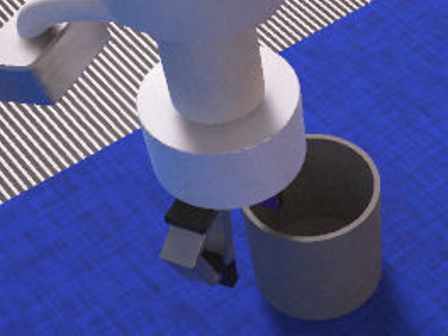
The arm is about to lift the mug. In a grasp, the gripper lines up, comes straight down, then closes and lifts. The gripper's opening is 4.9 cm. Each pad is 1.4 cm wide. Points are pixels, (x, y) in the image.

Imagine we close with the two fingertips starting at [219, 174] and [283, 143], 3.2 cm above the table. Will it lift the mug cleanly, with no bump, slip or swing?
No.
